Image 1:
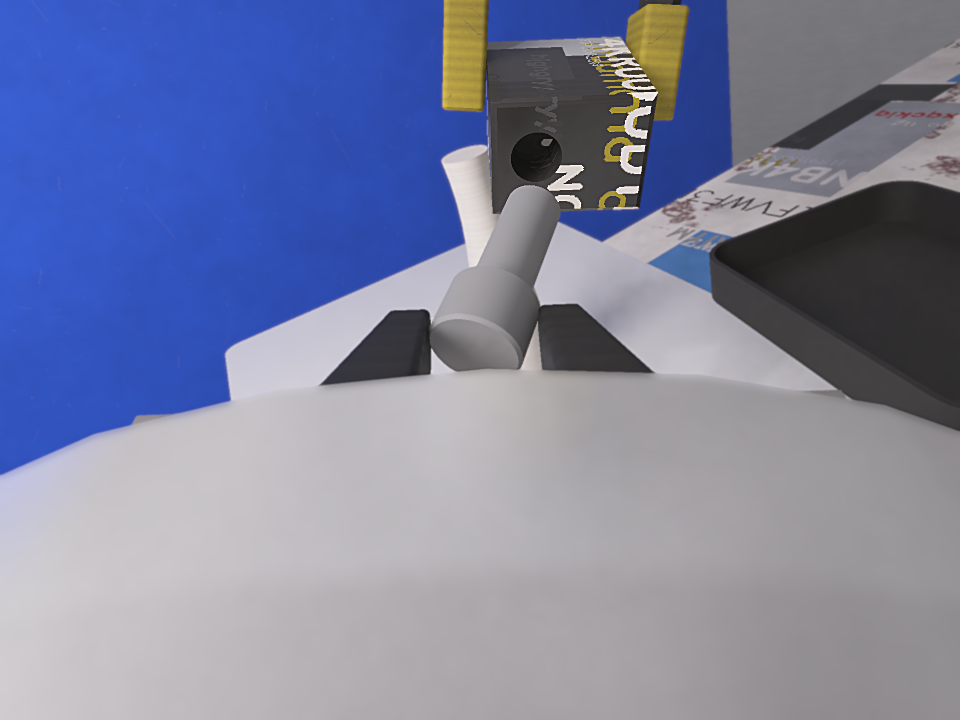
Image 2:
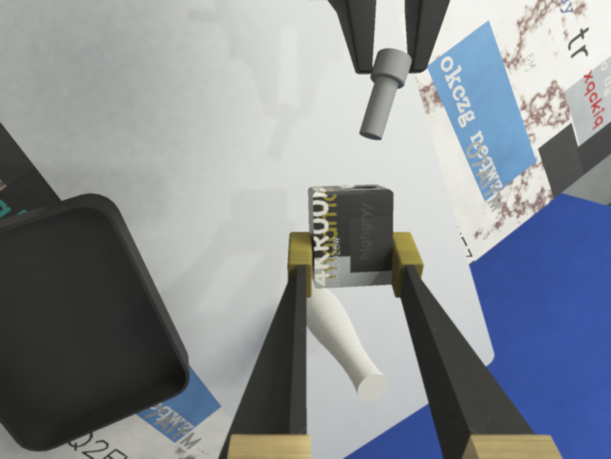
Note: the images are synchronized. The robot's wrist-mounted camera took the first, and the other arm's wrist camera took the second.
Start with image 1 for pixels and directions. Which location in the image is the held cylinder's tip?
[533, 208]
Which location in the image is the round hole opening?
[536, 157]
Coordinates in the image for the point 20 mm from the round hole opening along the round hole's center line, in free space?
[546, 208]
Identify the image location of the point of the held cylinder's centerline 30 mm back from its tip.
[478, 339]
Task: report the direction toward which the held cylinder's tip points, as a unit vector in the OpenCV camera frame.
[0.30, -0.75, 0.58]
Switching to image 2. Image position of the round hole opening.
[364, 187]
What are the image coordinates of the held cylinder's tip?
[370, 136]
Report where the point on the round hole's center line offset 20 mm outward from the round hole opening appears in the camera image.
[364, 136]
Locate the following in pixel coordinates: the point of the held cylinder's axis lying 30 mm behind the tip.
[392, 62]
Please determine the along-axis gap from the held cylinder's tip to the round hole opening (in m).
0.0199 m
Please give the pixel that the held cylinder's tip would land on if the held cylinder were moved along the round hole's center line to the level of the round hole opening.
[370, 187]
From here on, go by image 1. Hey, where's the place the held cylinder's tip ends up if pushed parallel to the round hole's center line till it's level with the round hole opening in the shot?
[525, 158]
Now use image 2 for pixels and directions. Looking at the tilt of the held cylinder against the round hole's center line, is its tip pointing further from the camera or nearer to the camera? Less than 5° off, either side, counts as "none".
Nearer
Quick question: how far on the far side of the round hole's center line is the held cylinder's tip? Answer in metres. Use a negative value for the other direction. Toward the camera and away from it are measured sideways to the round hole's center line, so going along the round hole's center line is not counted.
0.0006
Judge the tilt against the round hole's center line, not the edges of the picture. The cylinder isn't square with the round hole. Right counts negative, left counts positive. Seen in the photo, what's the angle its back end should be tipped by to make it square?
16.6°
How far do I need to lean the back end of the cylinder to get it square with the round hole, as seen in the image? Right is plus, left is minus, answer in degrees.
-16.6°
